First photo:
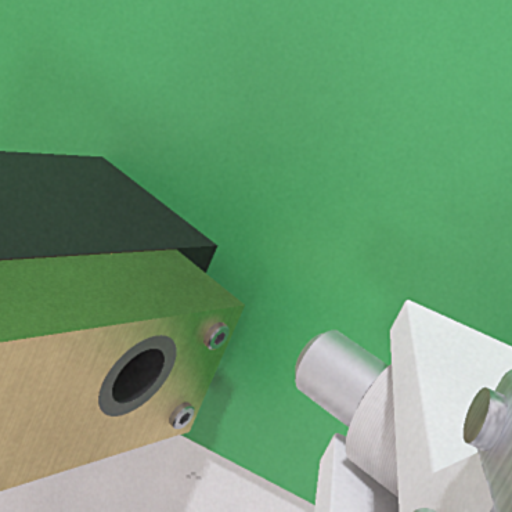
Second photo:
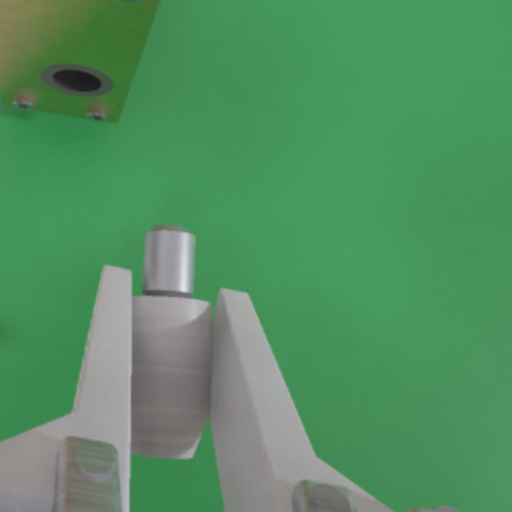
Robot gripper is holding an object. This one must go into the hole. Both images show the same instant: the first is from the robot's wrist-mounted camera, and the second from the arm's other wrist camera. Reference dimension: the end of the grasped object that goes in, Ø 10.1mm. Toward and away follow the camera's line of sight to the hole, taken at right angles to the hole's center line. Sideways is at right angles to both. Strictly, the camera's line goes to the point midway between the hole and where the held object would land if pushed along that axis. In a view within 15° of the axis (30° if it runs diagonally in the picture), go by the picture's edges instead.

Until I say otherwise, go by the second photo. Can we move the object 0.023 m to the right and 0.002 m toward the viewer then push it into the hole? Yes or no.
No. That move goes the wrong way. Tilt the object's back end 3° to the left, pivoting on its leading end. Move the object 0.023 m to the left and 0.002 m toward the viewer. Then push it straight in.

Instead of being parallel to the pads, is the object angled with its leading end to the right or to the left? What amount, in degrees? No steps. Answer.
Left, 6°

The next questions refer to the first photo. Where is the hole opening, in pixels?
(138, 375)

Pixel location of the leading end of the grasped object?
(311, 355)

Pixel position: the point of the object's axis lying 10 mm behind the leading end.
(362, 391)

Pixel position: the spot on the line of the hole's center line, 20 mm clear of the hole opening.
(215, 449)

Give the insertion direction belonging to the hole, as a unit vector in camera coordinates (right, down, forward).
[-0.75, -0.42, 0.52]

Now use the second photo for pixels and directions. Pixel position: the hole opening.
(77, 80)

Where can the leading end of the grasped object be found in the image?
(169, 228)

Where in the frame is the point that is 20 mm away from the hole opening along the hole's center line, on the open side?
(62, 170)

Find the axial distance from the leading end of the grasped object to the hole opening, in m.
0.028 m

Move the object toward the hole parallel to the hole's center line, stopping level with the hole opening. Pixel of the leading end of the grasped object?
(181, 98)

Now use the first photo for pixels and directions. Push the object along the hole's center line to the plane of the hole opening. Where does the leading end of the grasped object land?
(190, 257)
